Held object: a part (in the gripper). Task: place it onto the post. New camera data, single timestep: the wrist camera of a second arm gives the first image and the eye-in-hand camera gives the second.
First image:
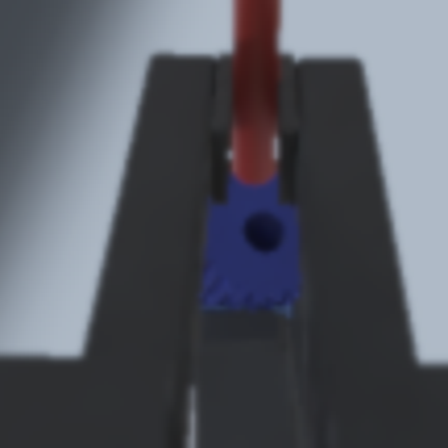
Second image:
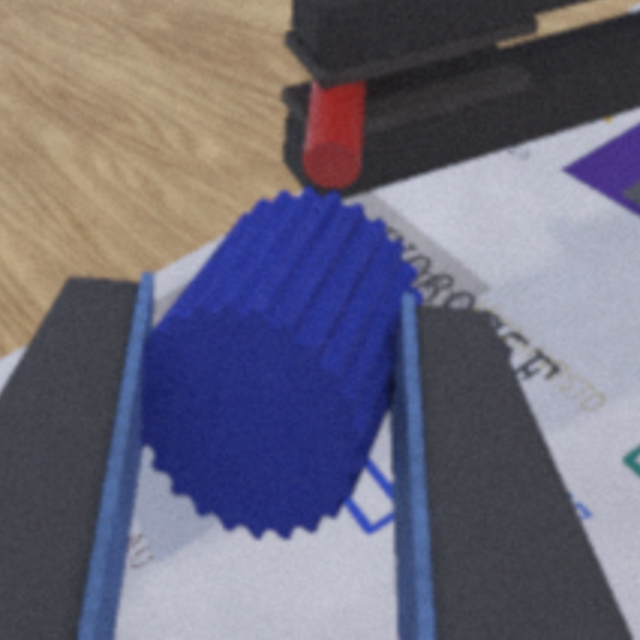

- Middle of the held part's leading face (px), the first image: (264, 231)
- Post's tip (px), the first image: (254, 167)
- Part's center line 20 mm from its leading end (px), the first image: (232, 274)
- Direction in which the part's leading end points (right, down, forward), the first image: [0.24, -0.39, -0.89]
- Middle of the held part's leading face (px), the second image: (320, 288)
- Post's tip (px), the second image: (331, 165)
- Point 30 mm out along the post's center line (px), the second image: (309, 412)
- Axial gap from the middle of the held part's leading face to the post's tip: 15.1 mm
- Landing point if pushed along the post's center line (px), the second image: (330, 177)
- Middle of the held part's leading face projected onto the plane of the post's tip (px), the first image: (266, 167)
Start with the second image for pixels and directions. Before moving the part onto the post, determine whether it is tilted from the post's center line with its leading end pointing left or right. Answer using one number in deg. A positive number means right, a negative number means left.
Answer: +14
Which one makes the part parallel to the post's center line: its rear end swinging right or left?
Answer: Right
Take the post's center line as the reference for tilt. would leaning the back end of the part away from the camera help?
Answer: yes
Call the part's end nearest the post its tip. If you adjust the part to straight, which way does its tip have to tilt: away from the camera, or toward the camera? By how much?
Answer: Toward the camera, 13 degrees
